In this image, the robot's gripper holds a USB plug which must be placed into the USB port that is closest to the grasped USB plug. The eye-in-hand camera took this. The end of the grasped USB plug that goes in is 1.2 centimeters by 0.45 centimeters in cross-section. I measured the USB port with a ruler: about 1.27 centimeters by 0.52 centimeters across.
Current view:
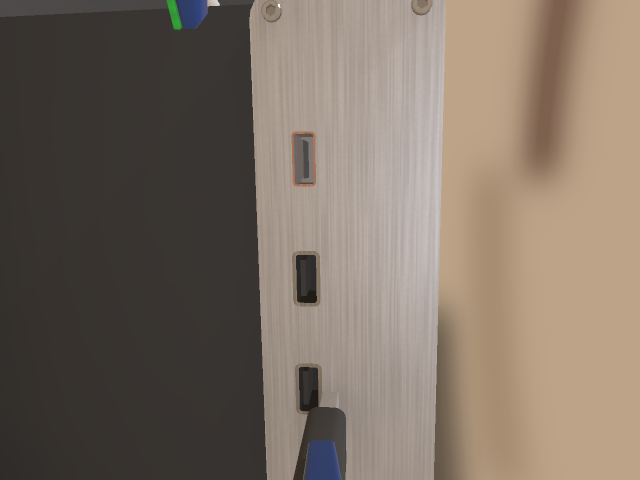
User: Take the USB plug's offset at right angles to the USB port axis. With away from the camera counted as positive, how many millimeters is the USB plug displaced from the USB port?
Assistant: 5.1 mm
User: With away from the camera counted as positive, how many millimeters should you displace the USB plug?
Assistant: -5.1 mm
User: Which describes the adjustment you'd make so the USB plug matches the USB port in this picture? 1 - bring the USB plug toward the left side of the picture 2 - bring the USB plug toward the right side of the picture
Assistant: 1
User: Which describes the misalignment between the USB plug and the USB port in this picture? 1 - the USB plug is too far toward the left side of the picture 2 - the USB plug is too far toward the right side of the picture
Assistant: 2
